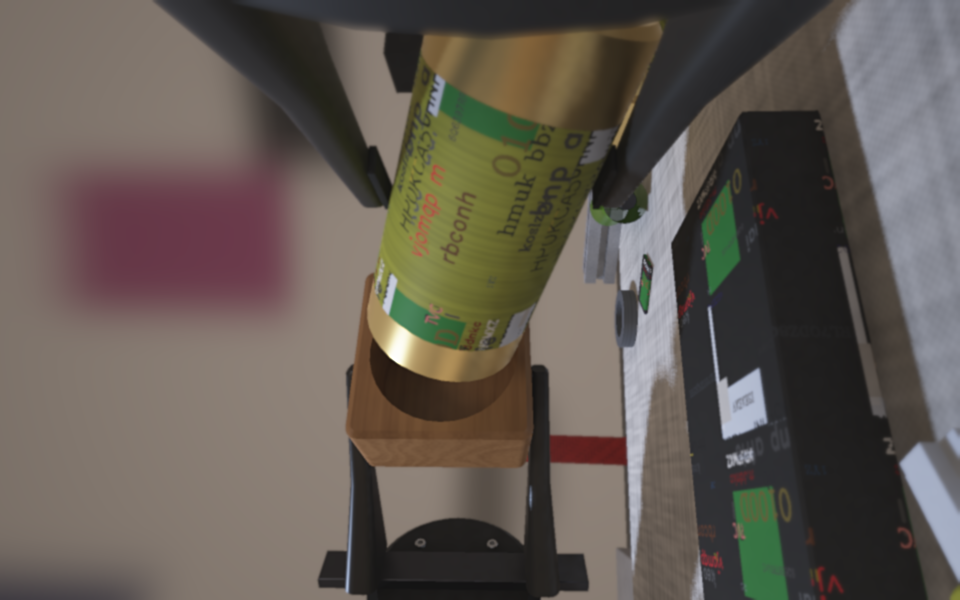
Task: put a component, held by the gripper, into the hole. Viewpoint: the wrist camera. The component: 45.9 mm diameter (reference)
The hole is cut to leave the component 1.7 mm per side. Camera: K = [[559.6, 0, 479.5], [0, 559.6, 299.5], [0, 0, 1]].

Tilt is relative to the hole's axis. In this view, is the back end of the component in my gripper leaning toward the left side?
No
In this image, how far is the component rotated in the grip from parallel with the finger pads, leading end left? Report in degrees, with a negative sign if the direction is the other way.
17
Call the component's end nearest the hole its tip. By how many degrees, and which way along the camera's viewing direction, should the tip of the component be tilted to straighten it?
16° away from the camera
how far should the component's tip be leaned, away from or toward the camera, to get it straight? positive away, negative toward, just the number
+16°
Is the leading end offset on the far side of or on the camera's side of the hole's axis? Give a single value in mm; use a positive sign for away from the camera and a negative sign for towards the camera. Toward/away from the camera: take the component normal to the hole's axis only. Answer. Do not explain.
-1.3
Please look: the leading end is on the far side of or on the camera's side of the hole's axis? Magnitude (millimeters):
Camera's side, 1.3 mm
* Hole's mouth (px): (443, 349)
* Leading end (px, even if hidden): (442, 326)
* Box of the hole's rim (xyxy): [369, 287, 517, 421]
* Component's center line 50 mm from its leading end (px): (489, 185)
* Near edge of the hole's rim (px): (455, 420)
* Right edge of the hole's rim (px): (516, 337)
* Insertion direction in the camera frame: [0.02, 0.50, 0.86]
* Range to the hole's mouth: 18.7 cm
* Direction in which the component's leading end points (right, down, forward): [-0.28, 0.73, 0.63]
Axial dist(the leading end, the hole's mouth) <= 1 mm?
No
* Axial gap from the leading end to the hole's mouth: 18.8 mm
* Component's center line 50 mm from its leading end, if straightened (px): (426, 224)
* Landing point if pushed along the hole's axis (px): (446, 352)
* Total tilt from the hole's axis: 25°
